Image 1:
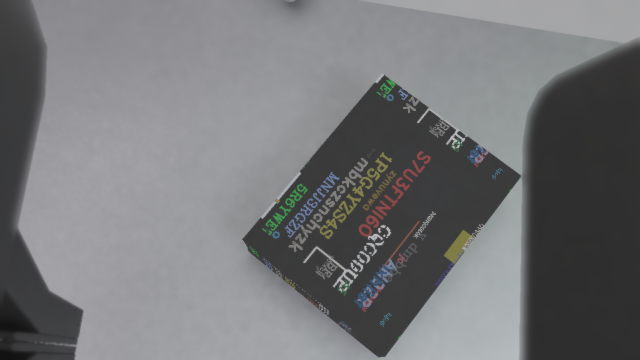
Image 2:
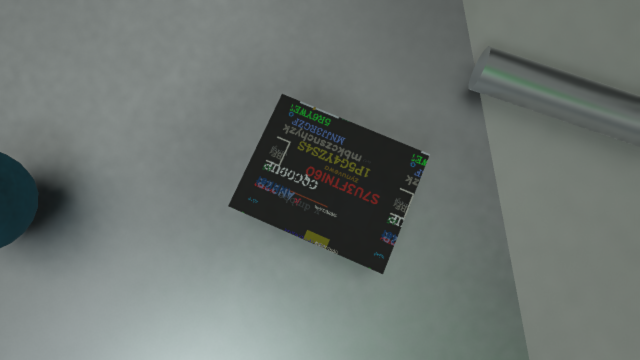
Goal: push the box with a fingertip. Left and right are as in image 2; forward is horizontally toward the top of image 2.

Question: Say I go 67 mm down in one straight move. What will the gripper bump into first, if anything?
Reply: Nothing
